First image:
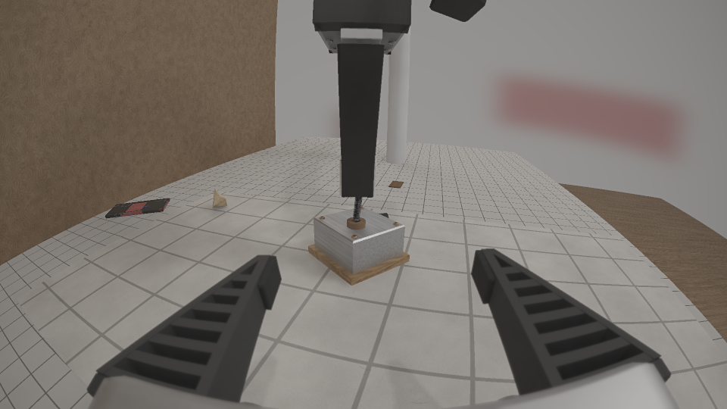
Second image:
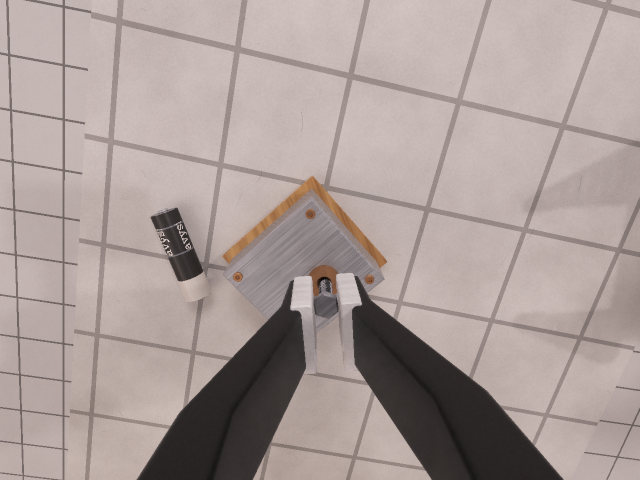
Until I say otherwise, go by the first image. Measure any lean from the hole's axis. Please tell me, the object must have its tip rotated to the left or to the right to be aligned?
To the right.
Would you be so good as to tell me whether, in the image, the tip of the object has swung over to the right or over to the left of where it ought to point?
It has swung 6° over to the left.
